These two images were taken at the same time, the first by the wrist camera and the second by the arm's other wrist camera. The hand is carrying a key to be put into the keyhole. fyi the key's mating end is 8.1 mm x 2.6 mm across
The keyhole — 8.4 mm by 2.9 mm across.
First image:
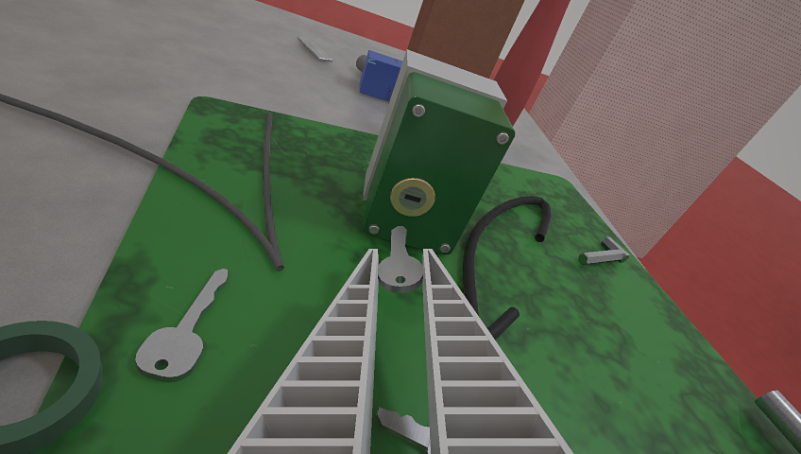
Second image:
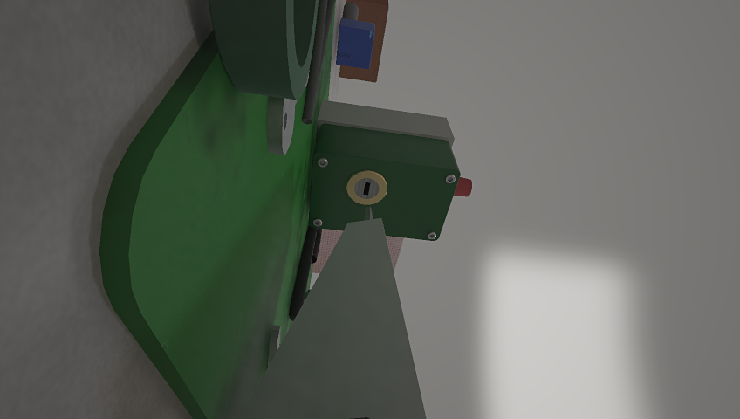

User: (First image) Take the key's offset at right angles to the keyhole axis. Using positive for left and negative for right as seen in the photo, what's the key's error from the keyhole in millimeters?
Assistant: +6.2 mm
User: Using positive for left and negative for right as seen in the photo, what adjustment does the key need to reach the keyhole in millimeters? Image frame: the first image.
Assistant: -6.2 mm
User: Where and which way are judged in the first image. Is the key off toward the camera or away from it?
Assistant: toward
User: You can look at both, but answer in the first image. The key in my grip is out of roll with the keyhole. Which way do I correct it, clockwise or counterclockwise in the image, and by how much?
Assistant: Clockwise, by 19°.
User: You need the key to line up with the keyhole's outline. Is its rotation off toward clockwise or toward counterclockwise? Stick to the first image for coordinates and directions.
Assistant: It's off toward counterclockwise.
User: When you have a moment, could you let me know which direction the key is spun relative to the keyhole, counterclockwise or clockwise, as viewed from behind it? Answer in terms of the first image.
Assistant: Counterclockwise
